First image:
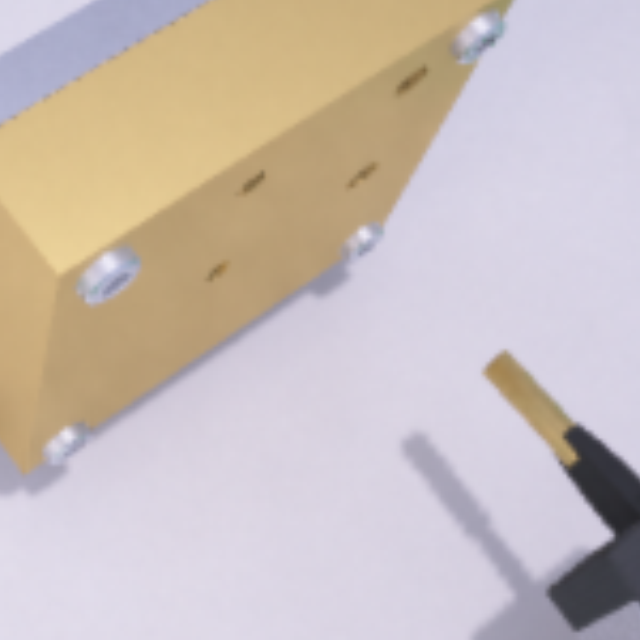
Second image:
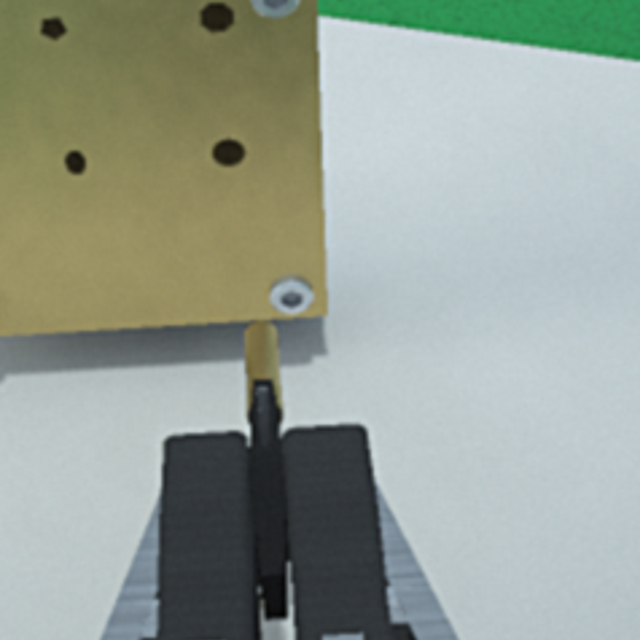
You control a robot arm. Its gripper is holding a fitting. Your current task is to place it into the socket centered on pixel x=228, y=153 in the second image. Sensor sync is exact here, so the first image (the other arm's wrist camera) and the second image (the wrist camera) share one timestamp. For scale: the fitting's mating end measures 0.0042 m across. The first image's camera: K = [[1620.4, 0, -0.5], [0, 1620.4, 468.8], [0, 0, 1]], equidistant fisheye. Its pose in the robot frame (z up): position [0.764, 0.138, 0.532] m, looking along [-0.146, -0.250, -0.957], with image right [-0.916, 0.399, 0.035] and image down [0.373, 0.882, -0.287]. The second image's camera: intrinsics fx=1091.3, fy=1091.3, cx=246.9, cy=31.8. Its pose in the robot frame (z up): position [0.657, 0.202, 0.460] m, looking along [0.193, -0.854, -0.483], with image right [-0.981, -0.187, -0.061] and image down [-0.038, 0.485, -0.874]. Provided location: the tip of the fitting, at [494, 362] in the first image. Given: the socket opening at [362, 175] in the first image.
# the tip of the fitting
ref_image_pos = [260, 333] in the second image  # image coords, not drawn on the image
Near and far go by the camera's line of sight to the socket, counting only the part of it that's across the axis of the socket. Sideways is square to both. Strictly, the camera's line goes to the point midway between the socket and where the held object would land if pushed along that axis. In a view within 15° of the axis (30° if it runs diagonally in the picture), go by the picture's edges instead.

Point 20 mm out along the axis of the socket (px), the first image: [474, 310]
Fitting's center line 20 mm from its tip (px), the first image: [609, 486]
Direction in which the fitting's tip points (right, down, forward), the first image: [-0.59, -0.73, 0.36]
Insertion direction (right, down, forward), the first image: [-0.58, -0.78, 0.21]
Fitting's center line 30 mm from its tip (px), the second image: [270, 518]
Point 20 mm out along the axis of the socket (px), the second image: [229, 246]
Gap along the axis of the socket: 25 mm
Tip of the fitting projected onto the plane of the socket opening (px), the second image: [255, 207]
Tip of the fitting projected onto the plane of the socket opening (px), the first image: [362, 200]
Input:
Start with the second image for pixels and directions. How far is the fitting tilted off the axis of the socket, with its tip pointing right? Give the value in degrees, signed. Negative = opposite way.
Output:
-0.1
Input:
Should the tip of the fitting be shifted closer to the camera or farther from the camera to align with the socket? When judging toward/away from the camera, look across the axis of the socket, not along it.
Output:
Closer
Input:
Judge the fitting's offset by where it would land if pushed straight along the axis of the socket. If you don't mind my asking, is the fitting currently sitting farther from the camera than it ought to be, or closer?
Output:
farther
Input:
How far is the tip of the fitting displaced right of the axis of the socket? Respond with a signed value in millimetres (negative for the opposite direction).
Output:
4
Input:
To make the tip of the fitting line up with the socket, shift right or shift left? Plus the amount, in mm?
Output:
Left, 4 mm
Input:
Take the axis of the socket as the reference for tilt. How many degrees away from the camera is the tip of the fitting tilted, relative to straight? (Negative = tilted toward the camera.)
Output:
8.8°
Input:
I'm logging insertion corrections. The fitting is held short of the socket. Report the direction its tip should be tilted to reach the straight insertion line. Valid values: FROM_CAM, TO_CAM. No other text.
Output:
TO_CAM
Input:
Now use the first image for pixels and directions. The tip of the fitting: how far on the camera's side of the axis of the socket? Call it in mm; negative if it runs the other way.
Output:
-10
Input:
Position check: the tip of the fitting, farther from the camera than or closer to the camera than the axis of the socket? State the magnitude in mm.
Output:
Farther, 10 mm
